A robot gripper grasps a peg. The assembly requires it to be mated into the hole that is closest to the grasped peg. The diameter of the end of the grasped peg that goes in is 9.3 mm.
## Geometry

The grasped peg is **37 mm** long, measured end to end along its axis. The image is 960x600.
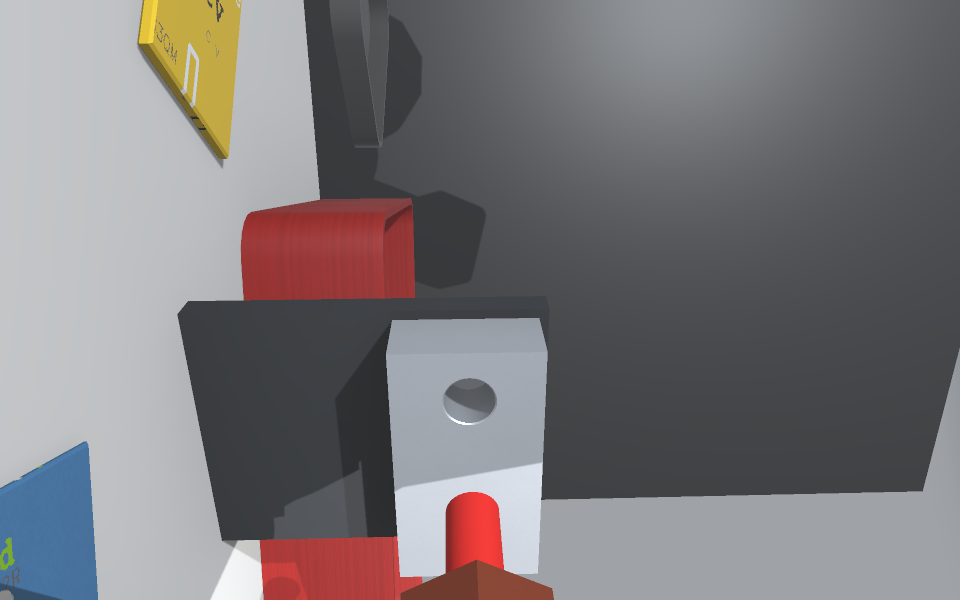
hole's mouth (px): (469, 402)
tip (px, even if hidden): (472, 509)
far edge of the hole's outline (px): (470, 423)
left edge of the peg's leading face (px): (449, 510)
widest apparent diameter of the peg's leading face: 45 px
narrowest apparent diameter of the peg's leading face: 33 px
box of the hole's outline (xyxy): [443, 379, 495, 423]
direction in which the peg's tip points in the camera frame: [-0.04, -0.47, 0.88]
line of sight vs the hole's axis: 33°
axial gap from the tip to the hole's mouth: 23.2 mm
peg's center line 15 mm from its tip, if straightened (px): (474, 574)
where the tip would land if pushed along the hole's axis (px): (469, 431)
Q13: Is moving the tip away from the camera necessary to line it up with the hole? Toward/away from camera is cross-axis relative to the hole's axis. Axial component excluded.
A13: no
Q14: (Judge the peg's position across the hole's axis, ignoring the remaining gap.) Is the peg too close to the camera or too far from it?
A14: Too far
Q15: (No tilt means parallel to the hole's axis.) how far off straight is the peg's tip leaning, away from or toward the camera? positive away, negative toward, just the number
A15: -3°
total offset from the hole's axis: 7.1 mm
